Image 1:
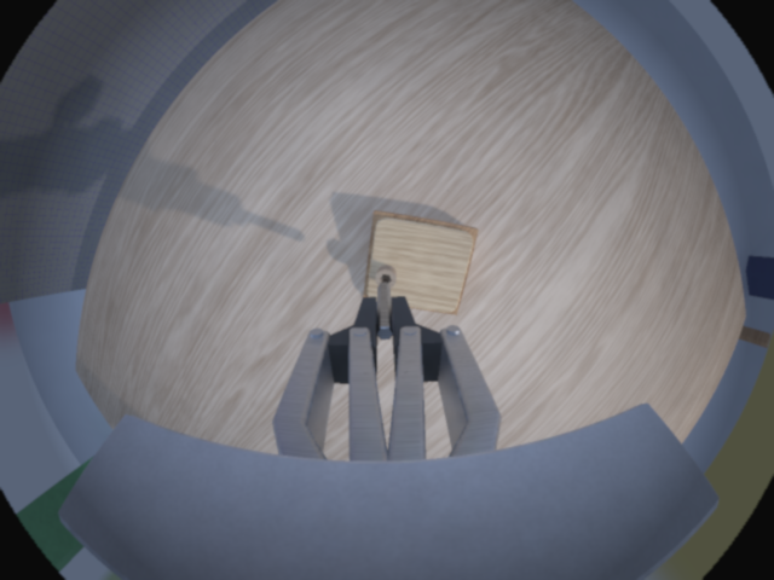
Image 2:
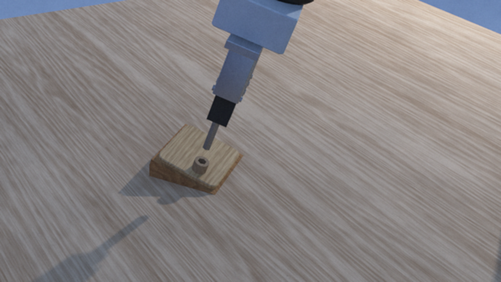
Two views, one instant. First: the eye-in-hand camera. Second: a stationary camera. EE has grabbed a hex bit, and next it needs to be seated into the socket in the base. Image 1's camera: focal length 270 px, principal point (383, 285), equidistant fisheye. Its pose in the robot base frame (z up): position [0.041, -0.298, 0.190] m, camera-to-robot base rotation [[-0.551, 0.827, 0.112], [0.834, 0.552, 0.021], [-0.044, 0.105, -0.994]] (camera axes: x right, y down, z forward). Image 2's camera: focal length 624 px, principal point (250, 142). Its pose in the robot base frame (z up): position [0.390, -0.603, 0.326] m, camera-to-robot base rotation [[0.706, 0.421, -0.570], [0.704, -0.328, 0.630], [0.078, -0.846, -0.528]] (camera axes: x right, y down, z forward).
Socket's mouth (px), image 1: (385, 279)
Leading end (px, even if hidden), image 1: (383, 287)
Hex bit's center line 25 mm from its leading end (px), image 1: (384, 305)
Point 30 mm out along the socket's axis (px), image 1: (381, 299)
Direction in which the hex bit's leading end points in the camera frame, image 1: [-0.01, -0.37, 0.93]
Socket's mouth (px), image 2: (202, 161)
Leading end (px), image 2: (206, 148)
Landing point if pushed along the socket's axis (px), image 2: (201, 160)
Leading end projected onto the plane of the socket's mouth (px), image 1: (385, 278)

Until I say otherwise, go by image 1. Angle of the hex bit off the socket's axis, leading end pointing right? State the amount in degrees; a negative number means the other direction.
-5

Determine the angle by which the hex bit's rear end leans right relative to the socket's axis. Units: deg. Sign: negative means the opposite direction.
5

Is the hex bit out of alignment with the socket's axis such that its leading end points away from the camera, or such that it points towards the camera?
Away
